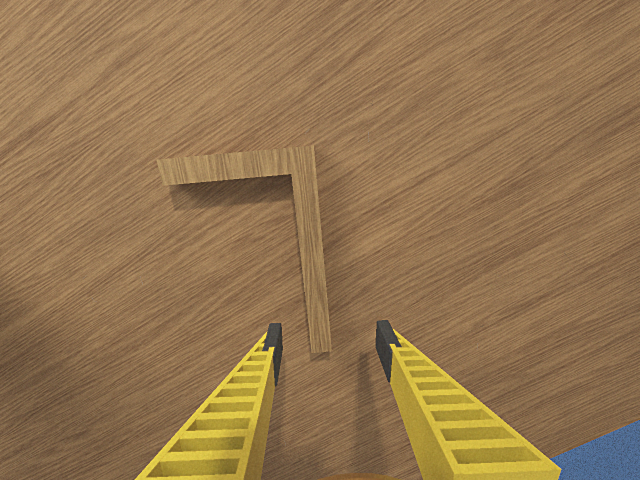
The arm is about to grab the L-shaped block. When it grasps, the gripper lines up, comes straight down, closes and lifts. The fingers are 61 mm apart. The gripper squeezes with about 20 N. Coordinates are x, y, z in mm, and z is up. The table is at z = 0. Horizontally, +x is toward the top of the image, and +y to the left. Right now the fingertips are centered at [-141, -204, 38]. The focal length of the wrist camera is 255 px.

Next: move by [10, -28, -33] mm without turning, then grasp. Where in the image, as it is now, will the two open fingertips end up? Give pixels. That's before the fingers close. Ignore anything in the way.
[323, 297] and [402, 295]

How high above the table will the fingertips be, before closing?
6 mm

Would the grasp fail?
Yes.

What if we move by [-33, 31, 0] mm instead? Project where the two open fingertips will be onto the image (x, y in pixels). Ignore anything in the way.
[238, 379] and [328, 377]

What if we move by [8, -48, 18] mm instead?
[361, 342] and [464, 339]
